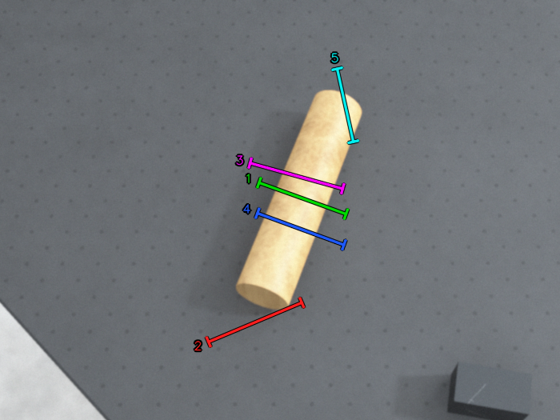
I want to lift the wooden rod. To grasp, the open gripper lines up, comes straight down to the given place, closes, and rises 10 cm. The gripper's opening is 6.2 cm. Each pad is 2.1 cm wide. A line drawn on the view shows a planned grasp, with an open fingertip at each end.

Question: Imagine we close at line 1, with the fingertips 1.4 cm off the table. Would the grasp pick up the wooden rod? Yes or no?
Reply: Yes
